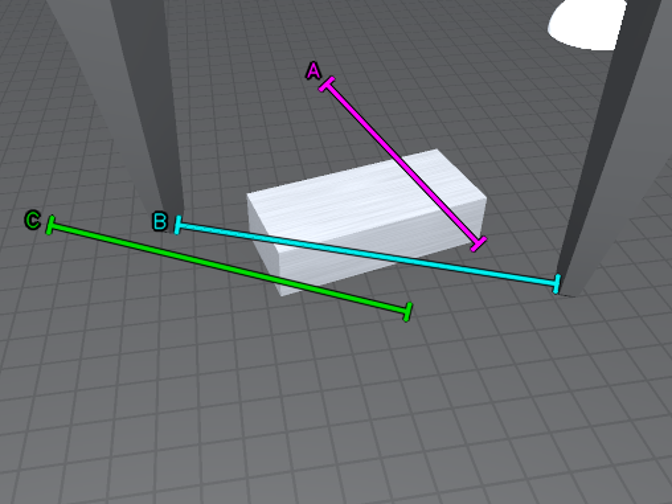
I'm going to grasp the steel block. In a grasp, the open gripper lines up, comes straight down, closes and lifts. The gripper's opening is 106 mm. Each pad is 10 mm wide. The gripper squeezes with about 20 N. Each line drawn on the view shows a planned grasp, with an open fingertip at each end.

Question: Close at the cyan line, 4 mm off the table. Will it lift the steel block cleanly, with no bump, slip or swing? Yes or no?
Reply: Yes
